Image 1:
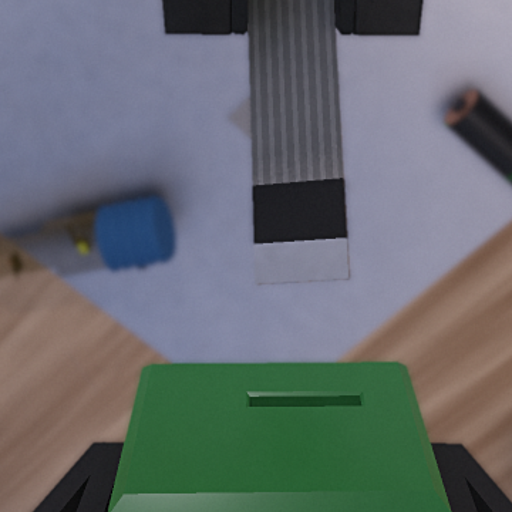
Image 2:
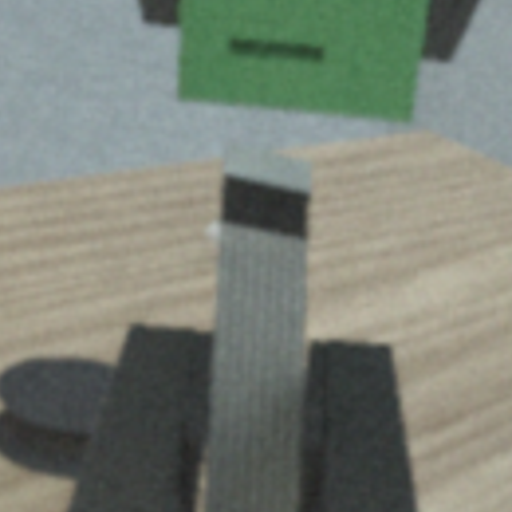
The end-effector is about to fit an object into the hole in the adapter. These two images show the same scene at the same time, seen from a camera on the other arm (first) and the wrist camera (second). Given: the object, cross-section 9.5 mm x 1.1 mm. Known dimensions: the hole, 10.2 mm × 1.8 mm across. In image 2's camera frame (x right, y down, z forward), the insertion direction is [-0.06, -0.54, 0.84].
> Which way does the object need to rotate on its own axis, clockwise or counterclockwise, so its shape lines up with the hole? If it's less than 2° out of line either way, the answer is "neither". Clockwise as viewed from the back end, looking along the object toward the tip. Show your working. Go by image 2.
Across its tip, its midline runs from (225, 144) to (309, 163)
Matched to the hole, that would run from (223, 150) to (312, 157)
So it's rolled about 15° clockwise
So: counterclockwise

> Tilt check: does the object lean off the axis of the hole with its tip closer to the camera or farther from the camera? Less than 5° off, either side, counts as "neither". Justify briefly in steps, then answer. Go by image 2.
If it were straight, the object would be seen about 25° from end-on
It's seen about 56° from end-on
Its back end leans 56 - 25 = 31° farther from the camera, so its tip points closer to the camera
So: closer

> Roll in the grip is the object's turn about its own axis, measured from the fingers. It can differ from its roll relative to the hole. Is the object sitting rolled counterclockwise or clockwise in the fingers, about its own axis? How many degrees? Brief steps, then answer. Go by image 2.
Across its tip, its midline runs from (225, 144) to (309, 163)
Square in the fingers, that would run from (223, 151) to (312, 157)
So it's rolled about 16° clockwise
So: clockwise, 16°

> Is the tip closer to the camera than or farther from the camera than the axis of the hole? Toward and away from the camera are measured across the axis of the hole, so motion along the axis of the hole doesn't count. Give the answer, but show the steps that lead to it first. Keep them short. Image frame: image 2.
Image 2: tip at (267, 154), hole at (276, 51)
Image 1: tip at (302, 282), hole at (305, 398)
Let g be the gap along the axis, d the offset away from image 2's camera, and s the offset to the right in image 2
s ≈ 0.1 mm
In image 2 it looks 10.9 mm out along the axis: 0.36 g + 0.93 d = 10.9
In image 1 it looks 11.1 mm out along the axis: 0.83 g + 0.56 d - 0.03 s = 11.1
Solving: g = 7.4 mm, d = 8.9 mm
So: farther
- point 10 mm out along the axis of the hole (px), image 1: (307, 300)
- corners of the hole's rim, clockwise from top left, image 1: (249, 393), (359, 392), (362, 404), (249, 405)
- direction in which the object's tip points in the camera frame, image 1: [0.04, 0.97, -0.24]
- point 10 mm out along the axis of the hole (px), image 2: (273, 86)
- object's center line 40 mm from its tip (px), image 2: (252, 503)
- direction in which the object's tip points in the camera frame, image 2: [-0.02, -0.90, 0.44]
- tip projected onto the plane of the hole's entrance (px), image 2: (270, 126)
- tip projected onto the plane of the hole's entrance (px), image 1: (301, 347)

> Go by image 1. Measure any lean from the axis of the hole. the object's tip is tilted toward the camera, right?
yes
